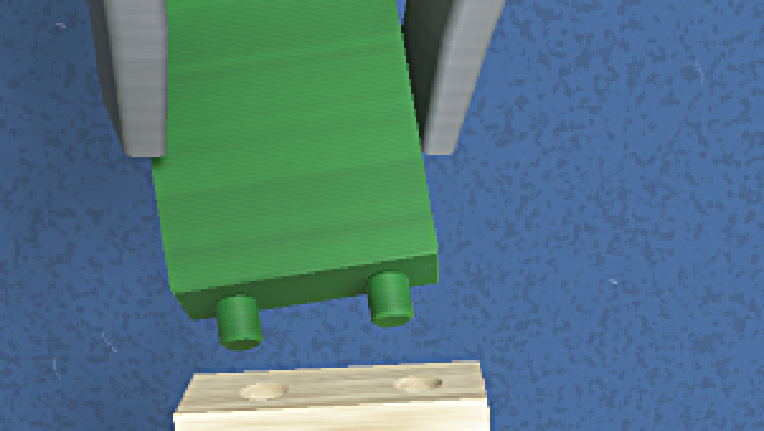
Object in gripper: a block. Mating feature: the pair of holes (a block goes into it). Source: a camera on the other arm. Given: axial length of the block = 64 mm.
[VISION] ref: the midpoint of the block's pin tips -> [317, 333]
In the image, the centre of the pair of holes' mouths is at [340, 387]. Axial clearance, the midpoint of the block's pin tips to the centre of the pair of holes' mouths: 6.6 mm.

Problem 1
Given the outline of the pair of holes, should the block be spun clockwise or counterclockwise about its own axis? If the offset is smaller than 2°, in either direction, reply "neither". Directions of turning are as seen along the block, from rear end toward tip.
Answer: neither
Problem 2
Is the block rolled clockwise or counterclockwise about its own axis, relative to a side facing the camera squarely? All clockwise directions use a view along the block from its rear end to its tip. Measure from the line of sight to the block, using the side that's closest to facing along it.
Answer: Clockwise
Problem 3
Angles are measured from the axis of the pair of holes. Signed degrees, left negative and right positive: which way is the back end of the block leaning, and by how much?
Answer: -4°
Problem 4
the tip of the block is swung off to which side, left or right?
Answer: right
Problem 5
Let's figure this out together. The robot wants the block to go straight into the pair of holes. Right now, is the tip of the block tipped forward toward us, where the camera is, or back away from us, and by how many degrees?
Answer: Forward toward us, 33 degrees.
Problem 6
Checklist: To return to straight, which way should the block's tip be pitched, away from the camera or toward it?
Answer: The tip should be pitched 33° away from the camera.
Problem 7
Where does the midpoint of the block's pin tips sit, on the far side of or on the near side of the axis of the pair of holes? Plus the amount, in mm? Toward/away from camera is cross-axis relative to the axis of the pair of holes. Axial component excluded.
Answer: Far side, 5.3 mm
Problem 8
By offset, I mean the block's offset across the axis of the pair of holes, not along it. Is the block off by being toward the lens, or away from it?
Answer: Away from the lens, 5.3 mm.
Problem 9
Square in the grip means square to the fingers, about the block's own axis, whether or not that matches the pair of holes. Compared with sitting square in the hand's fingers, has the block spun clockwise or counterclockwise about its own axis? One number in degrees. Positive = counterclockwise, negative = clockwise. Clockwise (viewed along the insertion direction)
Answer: -22
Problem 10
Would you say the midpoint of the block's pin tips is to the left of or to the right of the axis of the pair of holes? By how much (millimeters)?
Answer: Left, 2.5 mm
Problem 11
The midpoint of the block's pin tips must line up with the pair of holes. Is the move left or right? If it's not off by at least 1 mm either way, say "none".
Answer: Right
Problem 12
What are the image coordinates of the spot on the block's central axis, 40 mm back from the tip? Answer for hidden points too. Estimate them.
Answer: [275, 69]
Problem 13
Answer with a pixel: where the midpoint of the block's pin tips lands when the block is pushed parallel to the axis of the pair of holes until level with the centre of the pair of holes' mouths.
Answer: [322, 377]
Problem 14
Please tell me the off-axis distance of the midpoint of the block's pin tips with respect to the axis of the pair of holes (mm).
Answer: 5.9 mm
